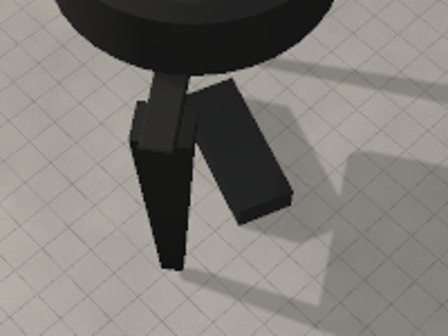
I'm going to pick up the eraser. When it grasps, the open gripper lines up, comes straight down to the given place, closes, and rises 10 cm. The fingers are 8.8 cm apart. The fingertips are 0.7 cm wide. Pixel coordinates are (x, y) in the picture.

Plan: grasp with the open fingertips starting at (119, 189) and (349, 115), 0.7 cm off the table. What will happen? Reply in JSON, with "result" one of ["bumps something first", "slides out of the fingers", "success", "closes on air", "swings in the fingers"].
{"result": "success"}
